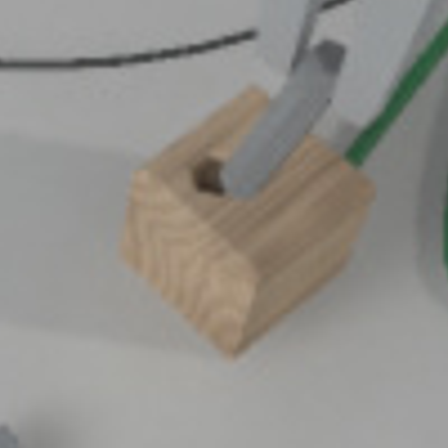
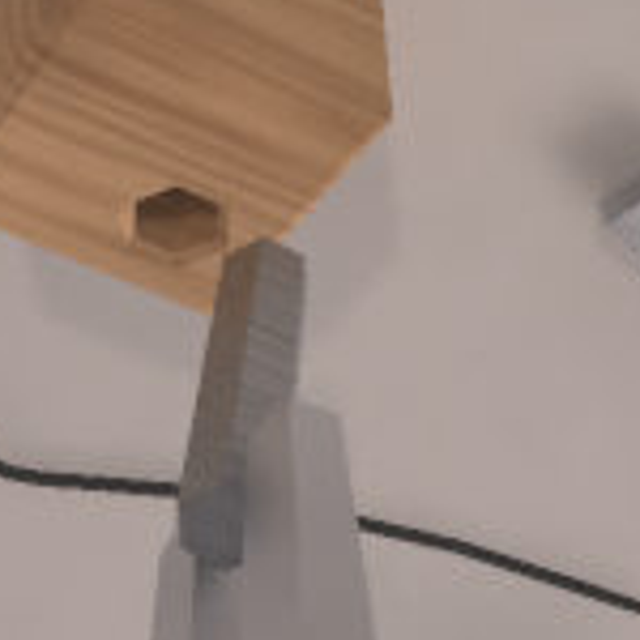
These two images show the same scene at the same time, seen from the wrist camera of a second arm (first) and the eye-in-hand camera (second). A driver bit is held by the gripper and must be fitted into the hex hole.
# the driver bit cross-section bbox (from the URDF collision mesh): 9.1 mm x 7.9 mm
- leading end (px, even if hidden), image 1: (239, 183)
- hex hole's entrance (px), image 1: (215, 172)
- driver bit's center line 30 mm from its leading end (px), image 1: (312, 88)
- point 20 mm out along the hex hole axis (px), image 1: (230, 111)
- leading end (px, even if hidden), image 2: (265, 273)
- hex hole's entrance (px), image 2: (175, 227)
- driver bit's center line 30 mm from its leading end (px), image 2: (237, 464)
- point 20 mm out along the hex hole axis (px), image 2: (169, 376)
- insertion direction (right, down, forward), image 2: [0.01, -0.73, 0.68]
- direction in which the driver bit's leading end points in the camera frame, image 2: [0.10, -0.53, 0.84]
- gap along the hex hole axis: 11 mm
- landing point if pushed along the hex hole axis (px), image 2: (264, 192)
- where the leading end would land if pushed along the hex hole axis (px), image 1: (230, 216)

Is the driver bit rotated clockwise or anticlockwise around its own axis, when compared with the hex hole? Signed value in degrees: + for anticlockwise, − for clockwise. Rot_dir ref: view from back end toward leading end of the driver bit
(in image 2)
+5

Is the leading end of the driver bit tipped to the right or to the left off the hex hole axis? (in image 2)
right

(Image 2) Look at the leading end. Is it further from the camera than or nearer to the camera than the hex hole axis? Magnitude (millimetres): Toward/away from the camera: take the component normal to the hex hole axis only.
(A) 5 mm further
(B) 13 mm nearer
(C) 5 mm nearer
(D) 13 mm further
C

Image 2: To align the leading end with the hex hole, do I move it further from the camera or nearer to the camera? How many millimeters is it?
further, 5 mm

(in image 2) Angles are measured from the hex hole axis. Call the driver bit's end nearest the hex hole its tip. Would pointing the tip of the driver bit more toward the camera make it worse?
No

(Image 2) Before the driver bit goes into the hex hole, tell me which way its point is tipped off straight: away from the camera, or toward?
Away

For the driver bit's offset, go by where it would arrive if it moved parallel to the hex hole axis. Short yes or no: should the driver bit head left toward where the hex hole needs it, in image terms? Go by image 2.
Yes

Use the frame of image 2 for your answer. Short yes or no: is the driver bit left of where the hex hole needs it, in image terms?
No

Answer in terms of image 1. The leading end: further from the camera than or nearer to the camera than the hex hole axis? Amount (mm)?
nearer, 9 mm

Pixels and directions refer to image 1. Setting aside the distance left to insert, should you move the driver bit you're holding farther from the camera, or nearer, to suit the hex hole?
Farther
